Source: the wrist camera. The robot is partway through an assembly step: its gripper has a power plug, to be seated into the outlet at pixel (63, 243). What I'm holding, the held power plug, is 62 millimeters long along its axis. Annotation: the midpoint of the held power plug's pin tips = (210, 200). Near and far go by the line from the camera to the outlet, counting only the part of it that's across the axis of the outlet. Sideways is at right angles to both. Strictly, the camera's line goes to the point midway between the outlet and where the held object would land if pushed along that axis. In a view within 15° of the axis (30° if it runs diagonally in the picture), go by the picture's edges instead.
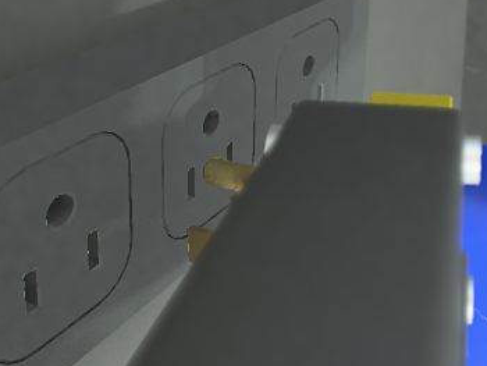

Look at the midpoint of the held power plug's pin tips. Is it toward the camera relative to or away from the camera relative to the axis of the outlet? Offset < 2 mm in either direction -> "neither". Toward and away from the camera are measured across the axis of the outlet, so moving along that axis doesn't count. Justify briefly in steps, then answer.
Tip at (210, 200), outlet at (63, 243)
Gap along the axis ≈ 12.3 mm
Pushed straight in, it lands at (155, 182)
Its miss has a component of 57.9 px away from the camera
Scale that way ≈ 3.58 px/mm
Offset = 57.9 / 3.58 = 16.2 mm
Final answer: away
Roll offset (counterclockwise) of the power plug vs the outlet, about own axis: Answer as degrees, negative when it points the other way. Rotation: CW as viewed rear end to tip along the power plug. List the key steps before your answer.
Across its tip, its midline runs from (208, 158) to (211, 241)
Matched to the outlet, that would run from (207, 158) to (212, 240)
So it's rolled about 2° clockwise
Final answer: -2
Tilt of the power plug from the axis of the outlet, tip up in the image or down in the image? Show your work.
Tip at (210, 200)
50 mm back along its center line: (475, 262)
If it were straight, that would be at (470, 286)
The difference has a component of 22.8 px up in the image
At about 6.62 px/mm, that's 22.8 / 6.62 = 3.4 mm
Its rear end leans asin(3.4 / 50) = 4° that way, so its tip points down in the image
Final answer: down
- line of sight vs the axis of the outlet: 51°
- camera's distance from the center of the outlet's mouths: 14.3 cm
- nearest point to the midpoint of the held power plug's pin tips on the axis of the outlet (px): (123, 266)
